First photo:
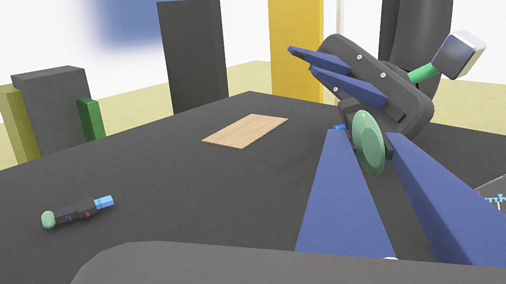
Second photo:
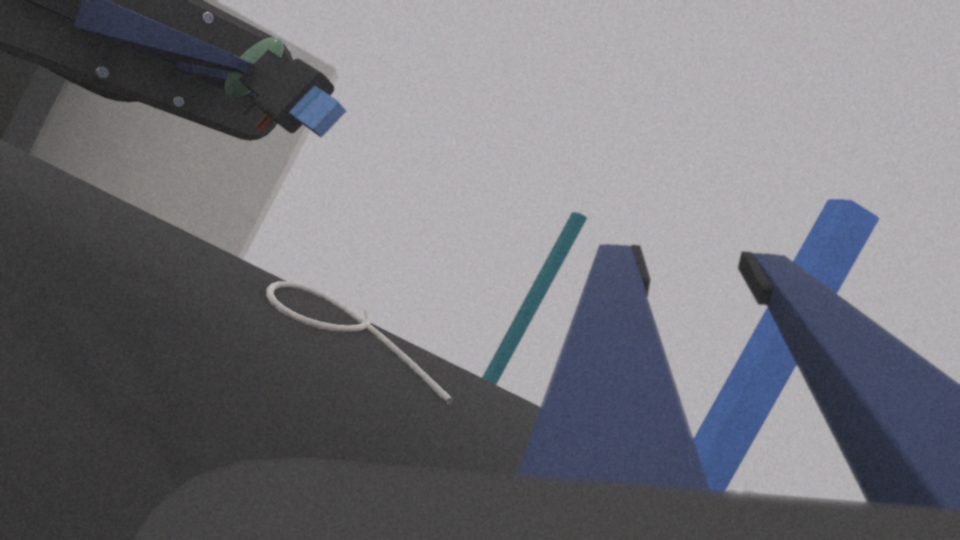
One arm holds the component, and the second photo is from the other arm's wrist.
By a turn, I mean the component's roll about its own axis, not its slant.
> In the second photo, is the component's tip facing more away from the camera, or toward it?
toward
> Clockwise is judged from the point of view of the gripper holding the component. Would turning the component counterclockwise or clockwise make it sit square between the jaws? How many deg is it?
clockwise, 21°
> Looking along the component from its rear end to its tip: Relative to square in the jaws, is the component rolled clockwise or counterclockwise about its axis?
counterclockwise
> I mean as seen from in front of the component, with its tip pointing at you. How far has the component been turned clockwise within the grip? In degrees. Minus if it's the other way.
21
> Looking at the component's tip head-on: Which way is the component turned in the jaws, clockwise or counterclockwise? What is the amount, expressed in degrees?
clockwise, 21°
